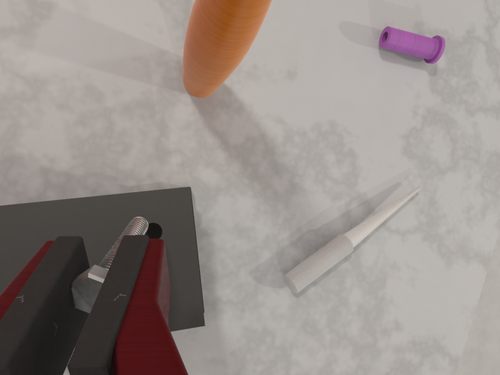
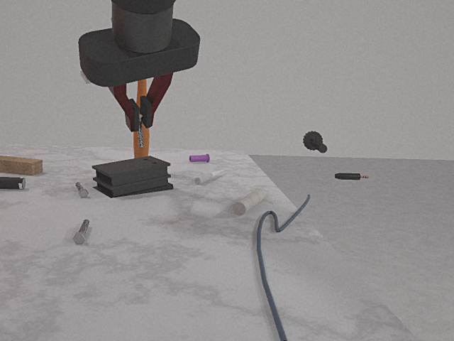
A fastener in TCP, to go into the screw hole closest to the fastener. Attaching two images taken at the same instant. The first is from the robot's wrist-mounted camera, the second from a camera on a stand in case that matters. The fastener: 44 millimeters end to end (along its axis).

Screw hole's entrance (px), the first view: [152, 231]
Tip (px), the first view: [139, 224]
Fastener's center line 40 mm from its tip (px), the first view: [98, 287]
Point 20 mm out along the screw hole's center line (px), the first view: [149, 234]
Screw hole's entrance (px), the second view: [145, 159]
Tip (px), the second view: [141, 145]
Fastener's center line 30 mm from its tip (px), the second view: [139, 125]
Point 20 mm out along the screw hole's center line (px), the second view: [144, 144]
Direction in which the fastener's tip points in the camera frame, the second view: [-0.04, 0.80, 0.60]
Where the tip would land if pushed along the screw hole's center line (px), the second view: [142, 159]
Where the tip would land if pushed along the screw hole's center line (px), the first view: [143, 223]

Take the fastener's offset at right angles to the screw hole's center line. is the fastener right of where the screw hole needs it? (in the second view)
no

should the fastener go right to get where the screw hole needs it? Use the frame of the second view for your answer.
yes

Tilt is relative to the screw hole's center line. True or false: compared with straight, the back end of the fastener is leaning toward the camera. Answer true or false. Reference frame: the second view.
true

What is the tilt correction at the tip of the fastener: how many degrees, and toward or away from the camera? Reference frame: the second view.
22° toward the camera

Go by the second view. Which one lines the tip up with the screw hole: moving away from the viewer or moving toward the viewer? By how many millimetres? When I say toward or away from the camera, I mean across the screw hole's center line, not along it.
Toward, 1.5 mm

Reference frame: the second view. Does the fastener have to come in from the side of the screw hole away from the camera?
Yes
